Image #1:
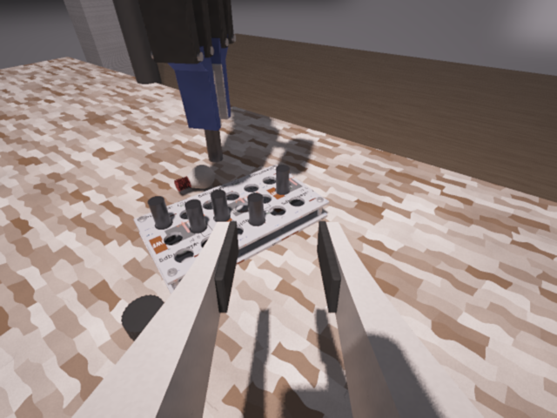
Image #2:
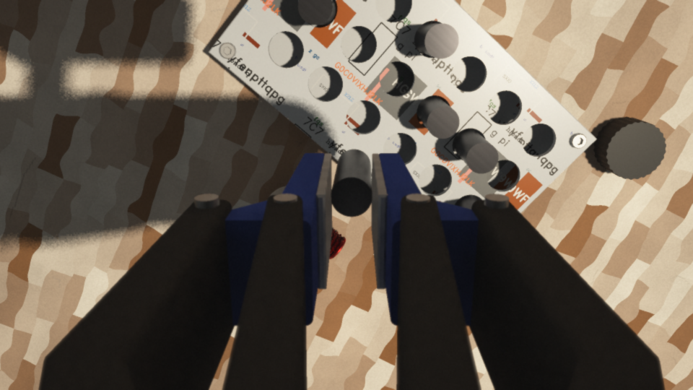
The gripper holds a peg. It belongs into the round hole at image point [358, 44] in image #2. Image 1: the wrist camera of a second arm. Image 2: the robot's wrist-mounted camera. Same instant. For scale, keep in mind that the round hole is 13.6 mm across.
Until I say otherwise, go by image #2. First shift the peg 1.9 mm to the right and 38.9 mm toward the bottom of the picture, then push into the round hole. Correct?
Not yet. That move goes the wrong way. Move the peg 1.9 mm to the right and 38.9 mm toward the top of the picture. Then slide it straight in.
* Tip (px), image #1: (215,158)
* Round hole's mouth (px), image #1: (263,198)
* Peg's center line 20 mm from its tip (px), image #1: (212,135)
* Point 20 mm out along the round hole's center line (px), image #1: (262,178)
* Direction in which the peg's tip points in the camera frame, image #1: [-0.01, 0.79, 0.61]
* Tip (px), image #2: (354,165)
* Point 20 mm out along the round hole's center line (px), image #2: (359,46)
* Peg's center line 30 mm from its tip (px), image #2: (352,190)
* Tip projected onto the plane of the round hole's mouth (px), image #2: (353,145)
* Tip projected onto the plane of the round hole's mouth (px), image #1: (221,191)
